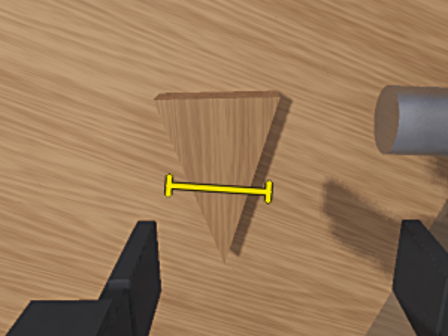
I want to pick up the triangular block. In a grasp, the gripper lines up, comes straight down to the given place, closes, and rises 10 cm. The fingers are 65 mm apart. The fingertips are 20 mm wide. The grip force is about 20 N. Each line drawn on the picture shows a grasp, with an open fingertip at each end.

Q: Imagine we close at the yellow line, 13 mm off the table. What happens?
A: It's held firmly, and lifts cleanly.
